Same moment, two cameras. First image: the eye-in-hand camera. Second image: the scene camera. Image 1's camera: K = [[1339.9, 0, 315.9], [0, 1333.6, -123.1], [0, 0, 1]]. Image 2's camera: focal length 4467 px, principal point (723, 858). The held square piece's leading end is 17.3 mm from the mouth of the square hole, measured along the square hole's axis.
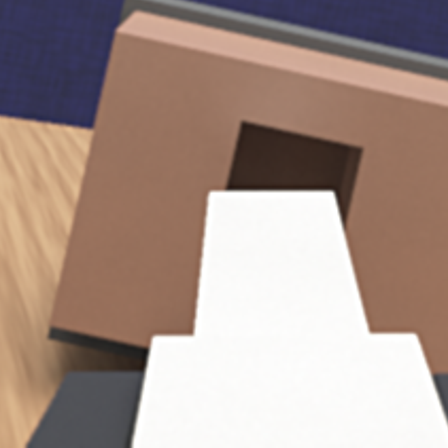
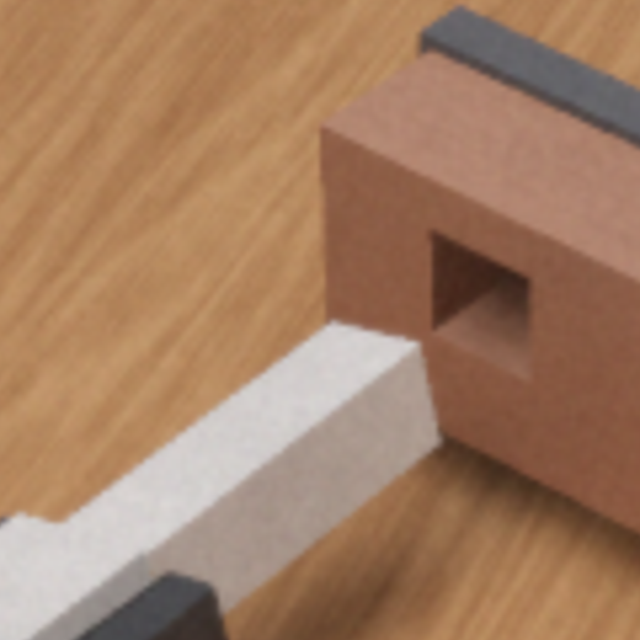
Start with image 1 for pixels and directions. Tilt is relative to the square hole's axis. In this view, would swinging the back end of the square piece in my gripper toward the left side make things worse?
No
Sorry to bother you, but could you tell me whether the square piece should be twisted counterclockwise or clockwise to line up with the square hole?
Clockwise
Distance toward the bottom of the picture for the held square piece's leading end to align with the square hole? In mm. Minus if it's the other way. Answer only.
-2.6
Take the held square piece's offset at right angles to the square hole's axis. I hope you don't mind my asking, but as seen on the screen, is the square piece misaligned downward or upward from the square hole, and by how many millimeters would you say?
Downward, 2.6 mm
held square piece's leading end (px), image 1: (270, 252)
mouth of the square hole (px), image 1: (288, 194)
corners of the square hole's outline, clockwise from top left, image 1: (241, 120), (363, 147), (335, 269), (213, 241)
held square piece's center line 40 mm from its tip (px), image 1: (279, 385)
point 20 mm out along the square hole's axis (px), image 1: (287, 237)
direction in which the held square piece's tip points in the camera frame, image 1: [-0.05, -0.02, 1.00]
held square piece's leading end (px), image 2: (386, 382)
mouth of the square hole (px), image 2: (480, 305)
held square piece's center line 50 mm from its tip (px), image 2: (130, 579)
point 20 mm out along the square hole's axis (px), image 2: (380, 377)
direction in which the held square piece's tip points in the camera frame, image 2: [0.58, -0.55, 0.61]
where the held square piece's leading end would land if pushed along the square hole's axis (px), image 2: (472, 320)
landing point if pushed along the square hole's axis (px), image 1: (273, 214)
